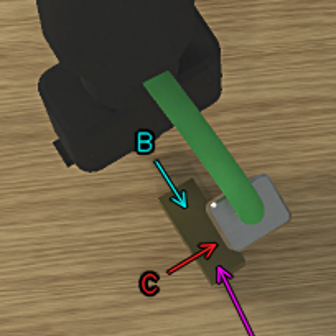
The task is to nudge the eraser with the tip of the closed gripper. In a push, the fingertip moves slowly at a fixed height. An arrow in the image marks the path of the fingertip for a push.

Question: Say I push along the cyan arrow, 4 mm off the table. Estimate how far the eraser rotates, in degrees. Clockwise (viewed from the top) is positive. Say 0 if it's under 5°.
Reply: 0

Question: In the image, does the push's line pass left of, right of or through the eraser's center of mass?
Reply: Through it

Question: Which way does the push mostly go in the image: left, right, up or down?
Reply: down

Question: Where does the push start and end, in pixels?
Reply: From (156, 161) to (184, 206)
